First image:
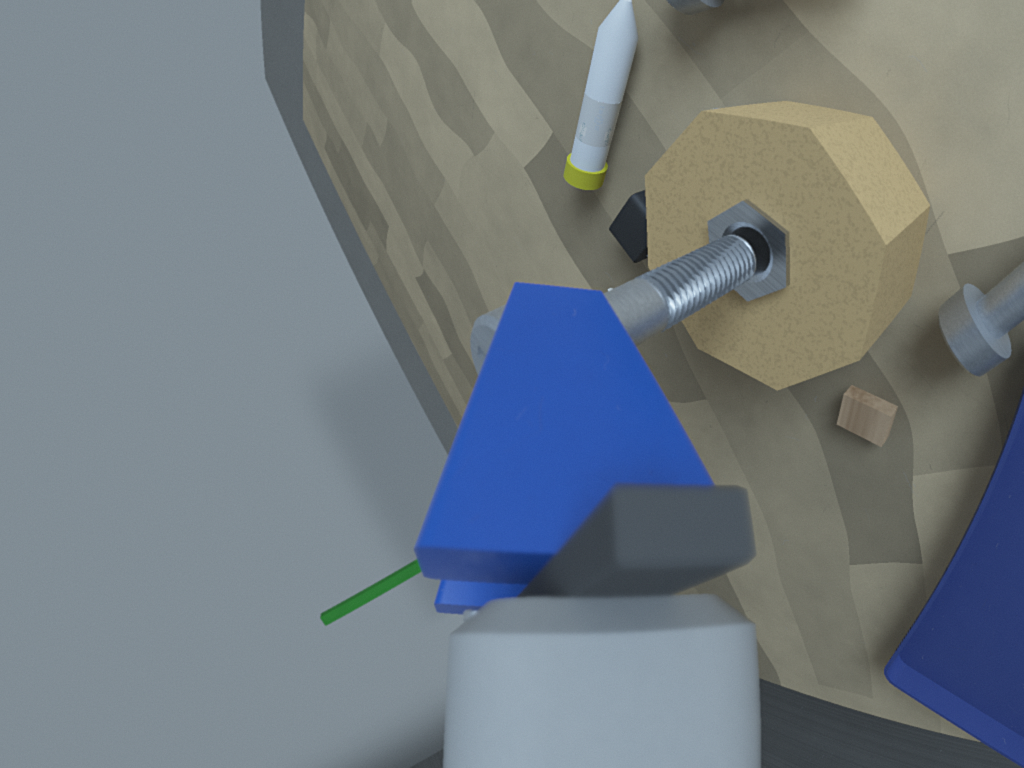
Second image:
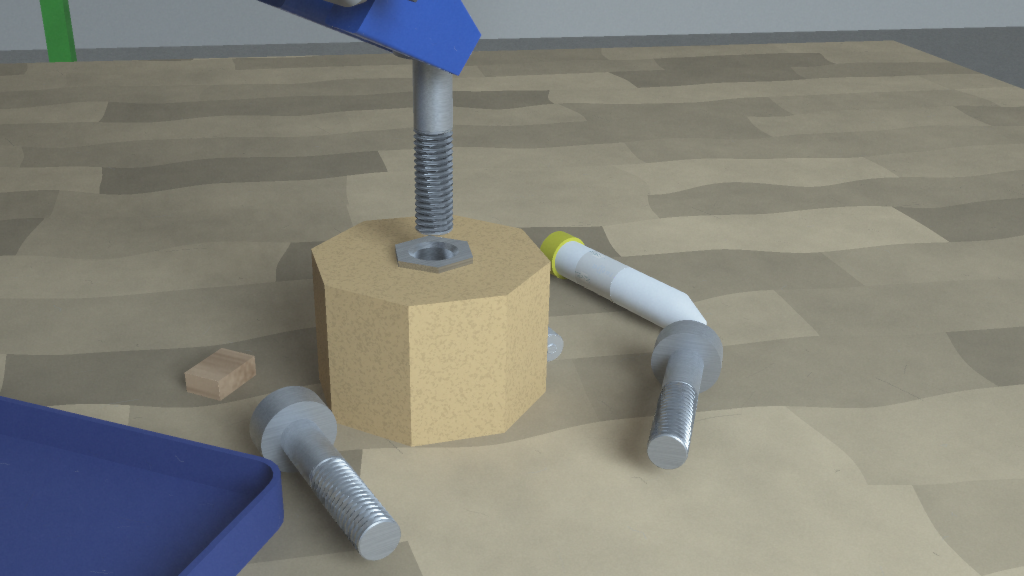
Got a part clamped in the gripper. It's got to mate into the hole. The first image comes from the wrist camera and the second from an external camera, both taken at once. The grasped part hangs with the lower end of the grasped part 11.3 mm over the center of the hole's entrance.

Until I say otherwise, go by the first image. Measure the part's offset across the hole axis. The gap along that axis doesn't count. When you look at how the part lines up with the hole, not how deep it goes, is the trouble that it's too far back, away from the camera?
No
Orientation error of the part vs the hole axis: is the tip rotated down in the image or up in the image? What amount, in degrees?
0°
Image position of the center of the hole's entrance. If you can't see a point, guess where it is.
(746, 252)
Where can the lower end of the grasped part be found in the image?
(736, 258)
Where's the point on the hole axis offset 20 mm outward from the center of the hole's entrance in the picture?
(712, 270)
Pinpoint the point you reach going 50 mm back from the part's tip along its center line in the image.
(626, 316)
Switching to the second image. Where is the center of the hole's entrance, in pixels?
(433, 250)
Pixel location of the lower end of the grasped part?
(434, 229)
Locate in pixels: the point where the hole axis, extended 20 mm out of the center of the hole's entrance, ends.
(433, 205)
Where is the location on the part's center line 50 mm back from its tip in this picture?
(433, 110)
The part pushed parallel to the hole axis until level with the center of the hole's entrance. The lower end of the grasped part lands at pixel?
(434, 254)
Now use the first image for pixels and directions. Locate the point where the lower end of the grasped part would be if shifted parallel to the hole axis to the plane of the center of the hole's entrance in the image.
(754, 248)
